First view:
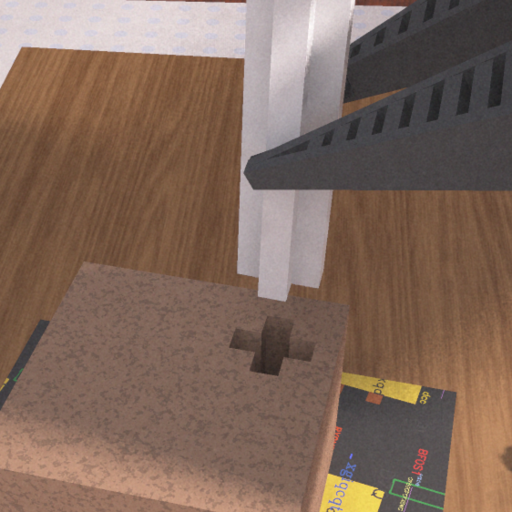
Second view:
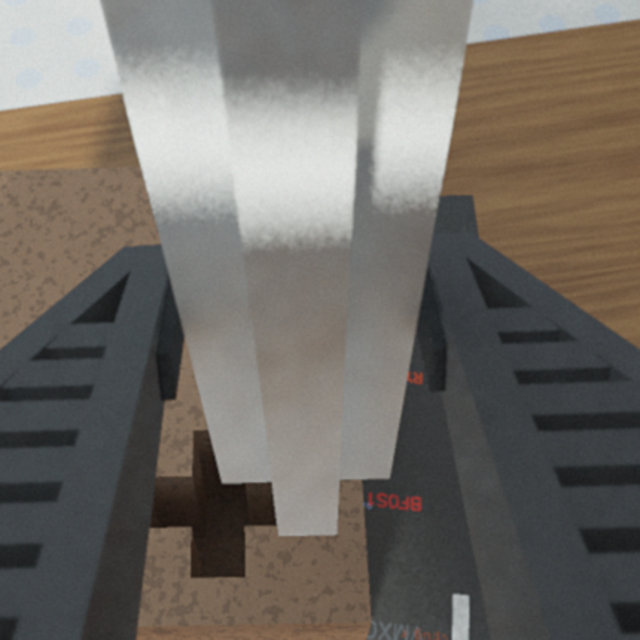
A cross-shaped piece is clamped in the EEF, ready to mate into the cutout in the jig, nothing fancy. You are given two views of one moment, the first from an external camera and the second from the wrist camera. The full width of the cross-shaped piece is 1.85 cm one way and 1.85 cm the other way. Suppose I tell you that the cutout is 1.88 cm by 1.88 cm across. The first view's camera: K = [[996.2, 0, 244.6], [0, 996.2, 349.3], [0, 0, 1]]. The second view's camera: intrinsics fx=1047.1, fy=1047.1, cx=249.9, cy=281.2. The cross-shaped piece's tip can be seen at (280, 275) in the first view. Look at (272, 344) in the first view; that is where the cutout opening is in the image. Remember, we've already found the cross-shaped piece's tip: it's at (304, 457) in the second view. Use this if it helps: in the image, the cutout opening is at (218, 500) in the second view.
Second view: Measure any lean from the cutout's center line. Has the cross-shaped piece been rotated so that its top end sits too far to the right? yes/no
no

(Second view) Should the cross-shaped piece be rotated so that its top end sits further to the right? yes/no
yes

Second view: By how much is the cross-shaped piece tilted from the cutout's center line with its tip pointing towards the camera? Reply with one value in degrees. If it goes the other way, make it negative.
-1

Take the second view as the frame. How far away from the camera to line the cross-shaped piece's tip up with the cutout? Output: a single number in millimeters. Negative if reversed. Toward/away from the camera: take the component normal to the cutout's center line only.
-0.4

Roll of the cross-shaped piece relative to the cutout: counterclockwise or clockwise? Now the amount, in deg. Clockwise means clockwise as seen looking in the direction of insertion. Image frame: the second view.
0°
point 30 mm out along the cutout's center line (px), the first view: (277, 238)
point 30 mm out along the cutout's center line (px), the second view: (200, 399)
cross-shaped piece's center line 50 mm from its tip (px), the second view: (295, 219)
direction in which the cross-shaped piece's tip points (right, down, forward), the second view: [0.06, 0.49, 0.87]
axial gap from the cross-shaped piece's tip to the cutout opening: 11.5 mm
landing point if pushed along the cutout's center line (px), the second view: (303, 491)
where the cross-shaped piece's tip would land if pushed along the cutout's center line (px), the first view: (278, 314)

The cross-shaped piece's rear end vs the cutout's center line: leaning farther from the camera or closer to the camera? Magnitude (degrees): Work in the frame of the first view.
closer, 2°

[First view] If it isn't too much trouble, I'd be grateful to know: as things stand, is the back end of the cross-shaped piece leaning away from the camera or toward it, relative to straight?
Toward
